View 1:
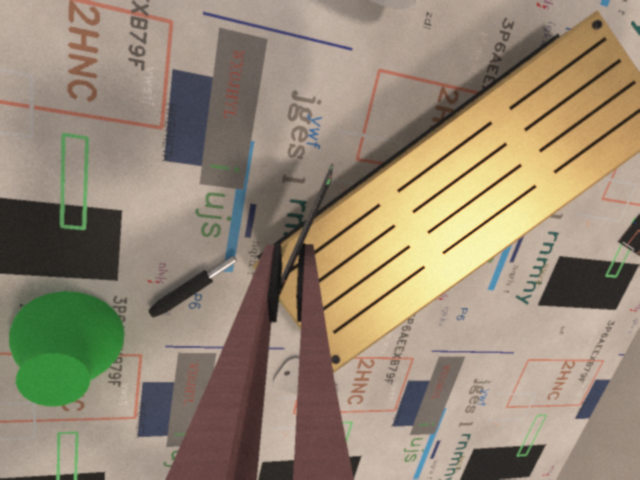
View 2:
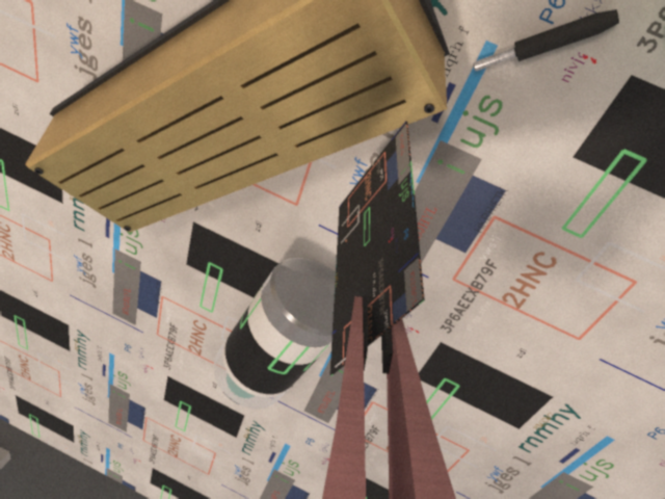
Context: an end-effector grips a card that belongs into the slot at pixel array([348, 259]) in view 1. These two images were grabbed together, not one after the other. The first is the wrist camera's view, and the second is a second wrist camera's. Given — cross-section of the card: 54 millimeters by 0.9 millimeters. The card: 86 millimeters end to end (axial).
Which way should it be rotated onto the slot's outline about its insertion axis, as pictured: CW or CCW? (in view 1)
CW

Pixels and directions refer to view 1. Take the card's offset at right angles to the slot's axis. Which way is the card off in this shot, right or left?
It's off to the left.

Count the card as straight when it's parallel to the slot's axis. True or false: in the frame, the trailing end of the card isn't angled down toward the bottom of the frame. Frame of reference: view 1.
False

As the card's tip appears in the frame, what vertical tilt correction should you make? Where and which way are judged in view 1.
Tip tilted down

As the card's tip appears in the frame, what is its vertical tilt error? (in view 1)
Tip tilted up

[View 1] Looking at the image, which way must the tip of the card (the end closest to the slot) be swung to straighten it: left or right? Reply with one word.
left

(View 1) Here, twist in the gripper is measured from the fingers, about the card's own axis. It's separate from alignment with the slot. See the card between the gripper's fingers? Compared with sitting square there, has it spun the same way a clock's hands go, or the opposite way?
It has spun the same way as a clock's hands, by 25°.

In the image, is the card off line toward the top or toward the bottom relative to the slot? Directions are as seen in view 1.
Toward the top
